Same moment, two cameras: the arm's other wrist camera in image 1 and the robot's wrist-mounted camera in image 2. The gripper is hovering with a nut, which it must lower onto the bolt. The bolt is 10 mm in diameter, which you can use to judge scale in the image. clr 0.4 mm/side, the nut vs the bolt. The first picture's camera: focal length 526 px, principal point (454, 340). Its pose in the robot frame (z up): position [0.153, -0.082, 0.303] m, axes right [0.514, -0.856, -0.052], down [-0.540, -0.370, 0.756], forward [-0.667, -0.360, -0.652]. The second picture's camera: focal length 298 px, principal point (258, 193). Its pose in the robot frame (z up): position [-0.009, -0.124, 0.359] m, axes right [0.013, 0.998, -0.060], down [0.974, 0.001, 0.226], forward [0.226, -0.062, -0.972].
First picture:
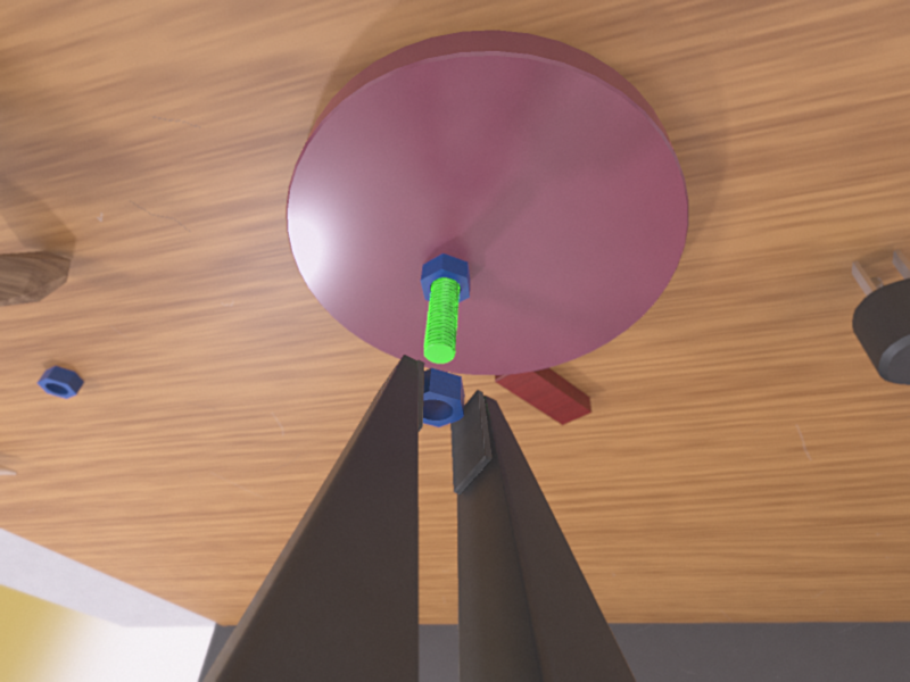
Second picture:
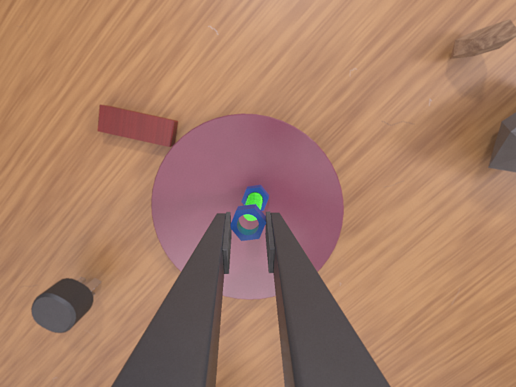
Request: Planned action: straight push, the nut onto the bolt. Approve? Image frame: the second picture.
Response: Yes. It's lined up and straight, so push it straight on.
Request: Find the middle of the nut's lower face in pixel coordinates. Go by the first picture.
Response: (436, 386)
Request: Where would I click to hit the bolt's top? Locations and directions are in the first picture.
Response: (439, 354)
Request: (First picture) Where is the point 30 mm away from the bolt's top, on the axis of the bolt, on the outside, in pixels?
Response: (431, 439)
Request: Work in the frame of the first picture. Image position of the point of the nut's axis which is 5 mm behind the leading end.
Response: (435, 400)
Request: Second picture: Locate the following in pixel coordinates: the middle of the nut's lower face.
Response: (249, 219)
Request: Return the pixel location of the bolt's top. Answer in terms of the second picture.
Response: (251, 212)
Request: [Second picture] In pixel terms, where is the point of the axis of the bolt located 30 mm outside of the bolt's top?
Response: (245, 231)
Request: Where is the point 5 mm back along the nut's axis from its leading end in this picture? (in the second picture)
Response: (248, 222)
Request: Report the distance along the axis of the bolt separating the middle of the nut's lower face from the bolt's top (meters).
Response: 0.0122 m
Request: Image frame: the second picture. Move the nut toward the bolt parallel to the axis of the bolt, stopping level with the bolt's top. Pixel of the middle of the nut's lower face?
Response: (251, 212)
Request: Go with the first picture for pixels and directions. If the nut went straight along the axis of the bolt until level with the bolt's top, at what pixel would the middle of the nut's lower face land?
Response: (439, 354)
